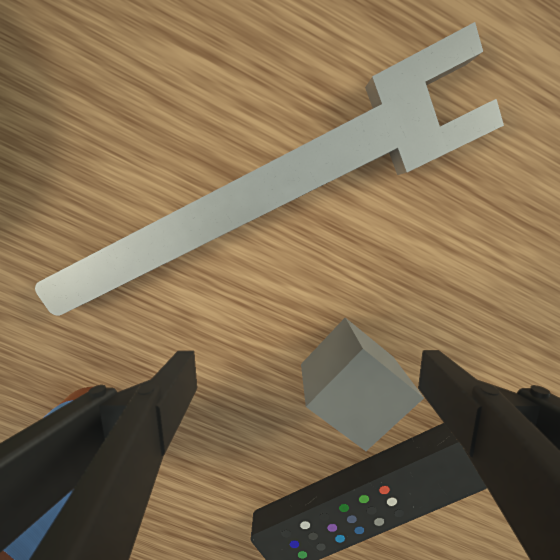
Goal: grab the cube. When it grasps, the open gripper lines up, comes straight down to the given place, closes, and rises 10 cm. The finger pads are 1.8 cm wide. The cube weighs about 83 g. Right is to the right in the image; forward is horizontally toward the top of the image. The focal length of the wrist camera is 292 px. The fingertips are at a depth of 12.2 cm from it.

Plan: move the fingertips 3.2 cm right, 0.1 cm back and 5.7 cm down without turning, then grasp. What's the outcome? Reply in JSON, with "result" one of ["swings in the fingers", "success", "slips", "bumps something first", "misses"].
{"result": "slips"}
